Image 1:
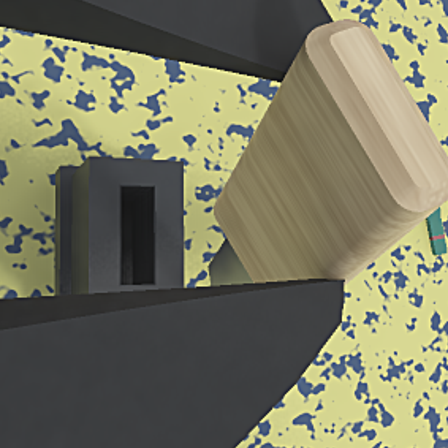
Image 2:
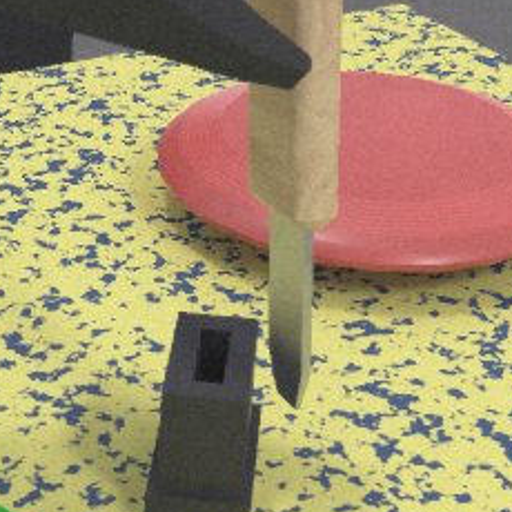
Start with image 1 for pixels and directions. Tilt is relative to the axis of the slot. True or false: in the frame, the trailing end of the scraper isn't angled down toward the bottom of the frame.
True
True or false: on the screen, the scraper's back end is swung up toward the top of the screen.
True
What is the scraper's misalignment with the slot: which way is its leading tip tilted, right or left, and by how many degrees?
Right, 5 degrees
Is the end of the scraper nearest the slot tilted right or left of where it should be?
right
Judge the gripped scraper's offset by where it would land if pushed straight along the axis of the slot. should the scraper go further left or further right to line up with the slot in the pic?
further left
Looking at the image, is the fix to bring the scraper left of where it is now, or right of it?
The fix is to bring it left.
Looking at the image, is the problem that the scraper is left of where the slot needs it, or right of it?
It's right of it.
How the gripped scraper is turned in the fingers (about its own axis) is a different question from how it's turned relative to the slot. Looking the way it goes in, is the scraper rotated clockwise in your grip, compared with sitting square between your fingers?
No
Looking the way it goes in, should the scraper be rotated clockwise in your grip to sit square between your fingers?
Yes
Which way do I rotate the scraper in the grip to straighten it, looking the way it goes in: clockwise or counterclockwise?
clockwise
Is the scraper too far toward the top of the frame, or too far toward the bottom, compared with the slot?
Too far toward the bottom
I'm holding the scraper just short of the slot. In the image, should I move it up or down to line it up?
up
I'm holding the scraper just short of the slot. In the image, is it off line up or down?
down
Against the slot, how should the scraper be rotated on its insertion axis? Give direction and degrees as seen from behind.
Clockwise 26°
